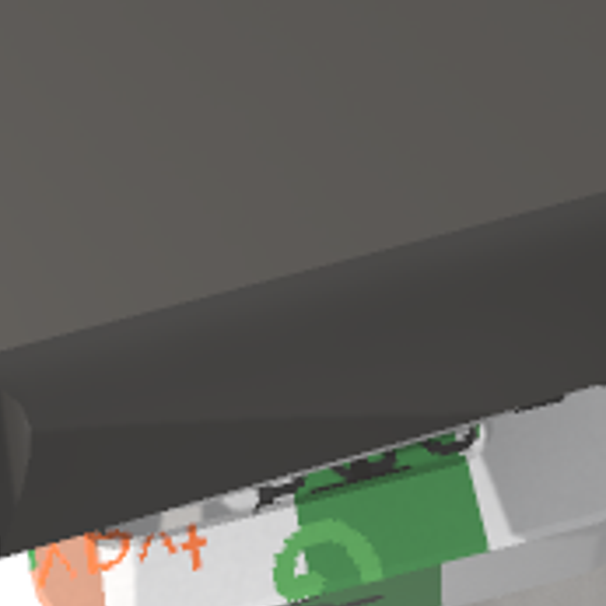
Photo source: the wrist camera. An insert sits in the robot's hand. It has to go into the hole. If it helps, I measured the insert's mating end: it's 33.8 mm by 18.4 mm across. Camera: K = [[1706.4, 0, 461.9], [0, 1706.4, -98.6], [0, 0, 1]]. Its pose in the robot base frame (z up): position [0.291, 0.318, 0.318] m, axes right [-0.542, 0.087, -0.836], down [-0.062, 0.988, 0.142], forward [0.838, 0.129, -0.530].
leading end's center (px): [319, 370]
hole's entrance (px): [274, 390]
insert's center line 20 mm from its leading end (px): [313, 262]
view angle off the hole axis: 21 deg
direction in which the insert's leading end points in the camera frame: [-0.04, 0.64, 0.76]
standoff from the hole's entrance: 2.6 mm
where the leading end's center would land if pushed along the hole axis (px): [321, 381]
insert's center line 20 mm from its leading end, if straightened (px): [301, 278]
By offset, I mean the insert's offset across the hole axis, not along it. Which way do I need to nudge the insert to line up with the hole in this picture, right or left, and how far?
Left, 4.2 mm
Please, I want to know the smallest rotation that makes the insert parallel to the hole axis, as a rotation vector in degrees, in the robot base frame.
[-3, 2, -2]
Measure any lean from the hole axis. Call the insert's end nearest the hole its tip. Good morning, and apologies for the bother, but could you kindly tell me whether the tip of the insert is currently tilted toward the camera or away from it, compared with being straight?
Toward
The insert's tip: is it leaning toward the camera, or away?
toward
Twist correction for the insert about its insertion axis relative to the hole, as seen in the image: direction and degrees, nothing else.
clockwise 4°
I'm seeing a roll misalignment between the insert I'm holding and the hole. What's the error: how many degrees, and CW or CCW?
4° CCW
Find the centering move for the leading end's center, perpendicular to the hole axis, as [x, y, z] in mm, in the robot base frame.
[1.8, 0.2, 3.8]
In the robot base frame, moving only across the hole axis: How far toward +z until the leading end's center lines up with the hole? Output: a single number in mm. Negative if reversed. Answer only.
3.8
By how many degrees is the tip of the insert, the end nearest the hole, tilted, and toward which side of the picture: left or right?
3° to the left
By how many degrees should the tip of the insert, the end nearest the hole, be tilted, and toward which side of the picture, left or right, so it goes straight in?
3° to the right
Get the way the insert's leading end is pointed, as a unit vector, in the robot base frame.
[0.62, 0.73, -0.28]
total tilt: 5 deg
